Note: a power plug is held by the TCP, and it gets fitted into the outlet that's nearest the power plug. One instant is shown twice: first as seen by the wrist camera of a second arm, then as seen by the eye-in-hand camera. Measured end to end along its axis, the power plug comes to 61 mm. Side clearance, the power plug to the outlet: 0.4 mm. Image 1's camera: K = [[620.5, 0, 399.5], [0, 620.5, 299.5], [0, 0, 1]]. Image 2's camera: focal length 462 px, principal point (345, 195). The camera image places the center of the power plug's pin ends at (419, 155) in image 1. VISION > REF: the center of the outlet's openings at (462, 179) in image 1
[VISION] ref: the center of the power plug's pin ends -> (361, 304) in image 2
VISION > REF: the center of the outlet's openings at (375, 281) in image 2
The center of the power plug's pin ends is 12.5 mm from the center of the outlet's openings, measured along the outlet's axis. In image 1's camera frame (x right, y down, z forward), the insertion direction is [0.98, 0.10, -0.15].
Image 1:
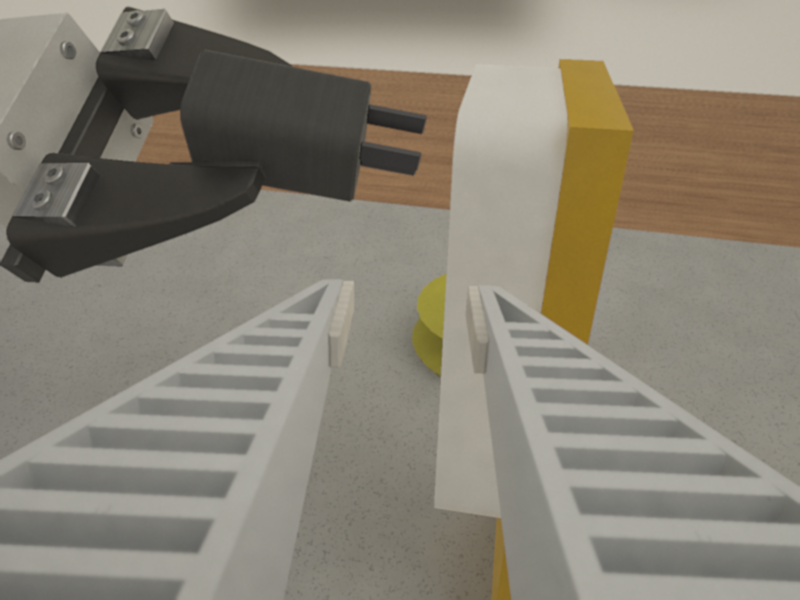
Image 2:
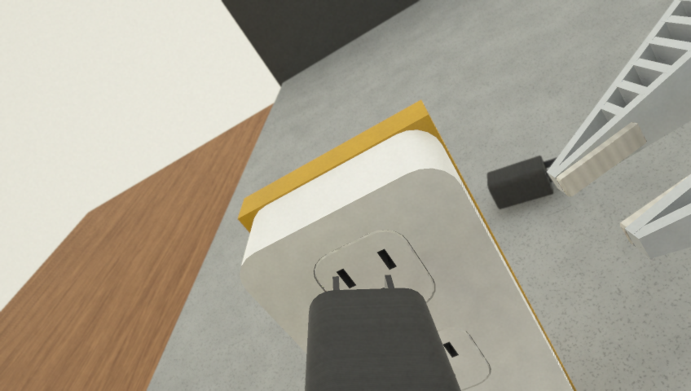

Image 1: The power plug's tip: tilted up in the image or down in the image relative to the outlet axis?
Down
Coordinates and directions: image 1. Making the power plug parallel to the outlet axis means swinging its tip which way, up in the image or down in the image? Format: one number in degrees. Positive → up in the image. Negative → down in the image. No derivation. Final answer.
6
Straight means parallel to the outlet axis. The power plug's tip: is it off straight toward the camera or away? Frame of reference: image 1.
Away, by 11°.
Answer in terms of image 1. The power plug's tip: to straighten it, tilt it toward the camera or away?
Toward, by 11°.
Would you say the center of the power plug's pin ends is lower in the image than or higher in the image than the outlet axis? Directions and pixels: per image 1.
Higher
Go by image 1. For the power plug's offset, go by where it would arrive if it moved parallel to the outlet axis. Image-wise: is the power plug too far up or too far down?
Too far up
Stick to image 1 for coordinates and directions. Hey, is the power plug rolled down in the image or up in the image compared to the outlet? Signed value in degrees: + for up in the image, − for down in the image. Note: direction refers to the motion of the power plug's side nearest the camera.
-31
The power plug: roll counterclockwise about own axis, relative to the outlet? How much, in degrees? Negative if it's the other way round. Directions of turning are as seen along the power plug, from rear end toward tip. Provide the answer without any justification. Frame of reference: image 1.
-31
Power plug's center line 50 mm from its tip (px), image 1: (239, 121)
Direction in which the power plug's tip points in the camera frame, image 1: [0.98, 0.17, 0.06]
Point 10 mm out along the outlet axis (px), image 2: (378, 307)
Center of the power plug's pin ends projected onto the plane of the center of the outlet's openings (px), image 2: (359, 271)
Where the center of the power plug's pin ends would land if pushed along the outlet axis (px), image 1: (464, 158)
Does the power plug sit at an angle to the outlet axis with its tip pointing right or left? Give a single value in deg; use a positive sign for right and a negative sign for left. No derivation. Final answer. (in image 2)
-3
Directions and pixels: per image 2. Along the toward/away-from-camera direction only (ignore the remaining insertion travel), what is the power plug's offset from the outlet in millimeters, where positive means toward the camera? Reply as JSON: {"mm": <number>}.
{"mm": 3.9}
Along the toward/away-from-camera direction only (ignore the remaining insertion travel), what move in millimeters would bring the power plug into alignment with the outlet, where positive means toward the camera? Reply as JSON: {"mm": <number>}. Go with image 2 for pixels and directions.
{"mm": -3.9}
